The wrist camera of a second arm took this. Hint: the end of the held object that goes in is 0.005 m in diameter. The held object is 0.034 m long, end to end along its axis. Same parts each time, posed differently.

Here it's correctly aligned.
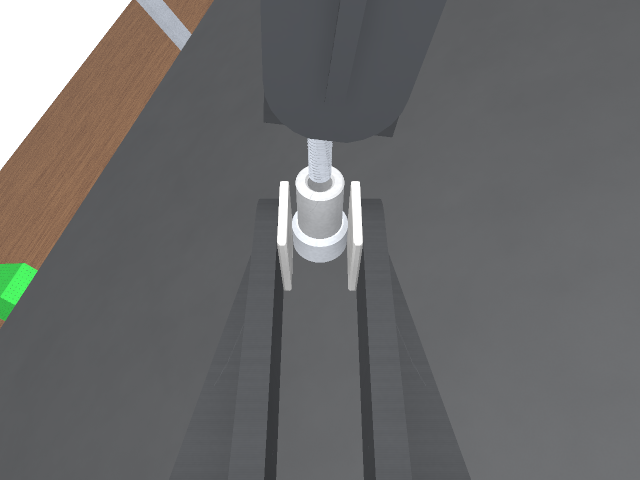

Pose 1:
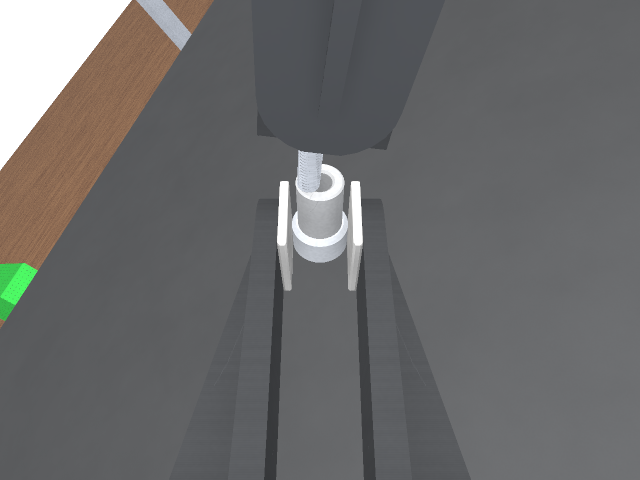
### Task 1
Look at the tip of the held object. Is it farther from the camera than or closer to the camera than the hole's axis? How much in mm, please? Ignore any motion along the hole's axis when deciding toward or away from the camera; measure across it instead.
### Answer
2 mm closer
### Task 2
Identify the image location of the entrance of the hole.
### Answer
[320, 180]
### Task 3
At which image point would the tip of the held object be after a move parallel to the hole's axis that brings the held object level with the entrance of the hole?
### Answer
[308, 187]

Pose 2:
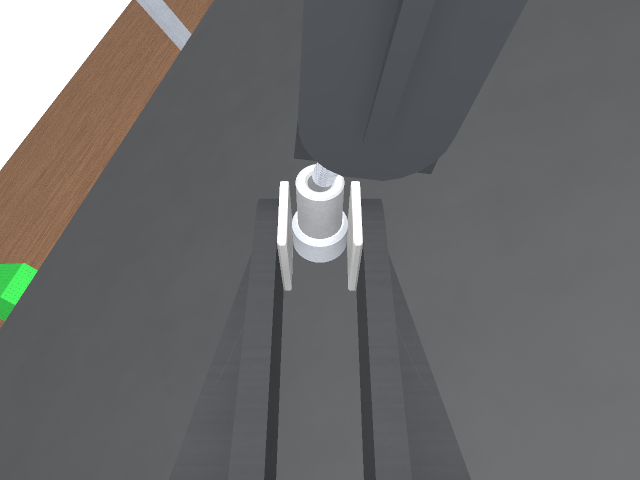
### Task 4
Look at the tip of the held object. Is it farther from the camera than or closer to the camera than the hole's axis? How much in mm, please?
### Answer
3 mm closer
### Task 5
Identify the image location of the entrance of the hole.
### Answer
[320, 180]
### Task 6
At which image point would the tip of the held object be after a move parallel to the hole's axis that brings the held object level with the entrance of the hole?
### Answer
[323, 190]

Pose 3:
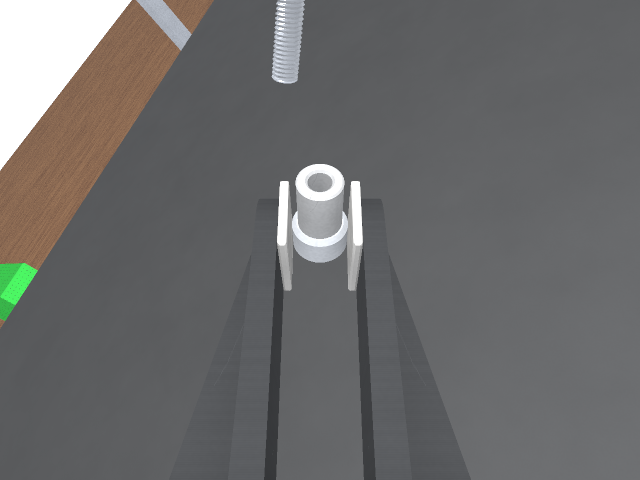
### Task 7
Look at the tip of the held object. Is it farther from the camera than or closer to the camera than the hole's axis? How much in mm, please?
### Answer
6 mm farther
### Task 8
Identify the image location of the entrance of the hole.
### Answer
[320, 180]
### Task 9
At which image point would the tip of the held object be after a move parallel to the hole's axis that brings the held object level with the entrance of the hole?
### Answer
[290, 162]

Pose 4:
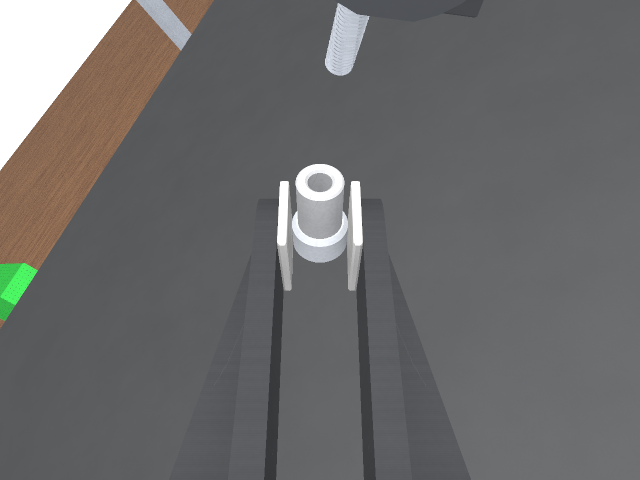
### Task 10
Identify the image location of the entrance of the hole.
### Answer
[320, 180]
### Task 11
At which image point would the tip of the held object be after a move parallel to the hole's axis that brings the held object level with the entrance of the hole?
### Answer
[334, 180]

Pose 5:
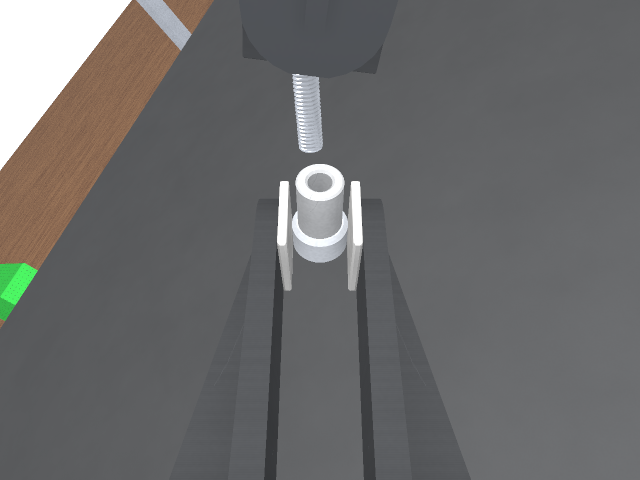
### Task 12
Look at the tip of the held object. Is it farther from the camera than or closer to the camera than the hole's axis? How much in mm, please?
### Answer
0 mm
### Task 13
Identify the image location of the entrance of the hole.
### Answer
[320, 180]
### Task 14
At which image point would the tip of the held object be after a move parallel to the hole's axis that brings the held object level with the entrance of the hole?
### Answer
[311, 180]

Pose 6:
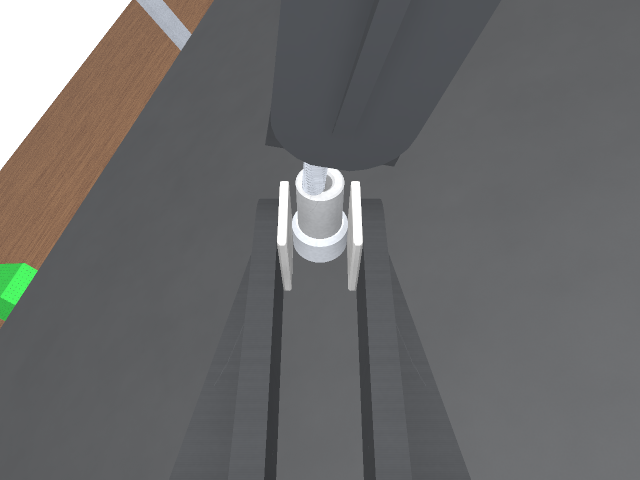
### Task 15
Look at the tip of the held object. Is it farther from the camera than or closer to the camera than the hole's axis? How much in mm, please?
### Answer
3 mm closer
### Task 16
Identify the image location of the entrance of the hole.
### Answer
[320, 180]
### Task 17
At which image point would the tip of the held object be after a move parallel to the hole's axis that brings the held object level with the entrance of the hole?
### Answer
[313, 190]

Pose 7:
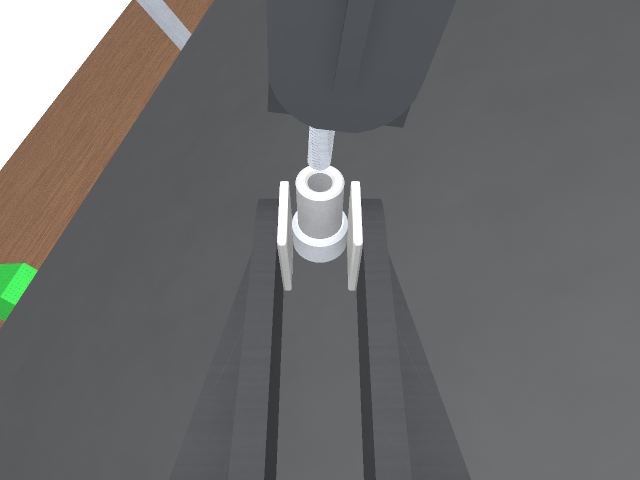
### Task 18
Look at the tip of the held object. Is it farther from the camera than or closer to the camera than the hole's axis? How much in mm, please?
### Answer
0 mm
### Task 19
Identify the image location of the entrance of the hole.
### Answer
[320, 180]
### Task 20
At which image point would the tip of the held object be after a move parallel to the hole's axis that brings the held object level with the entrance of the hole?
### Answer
[319, 180]
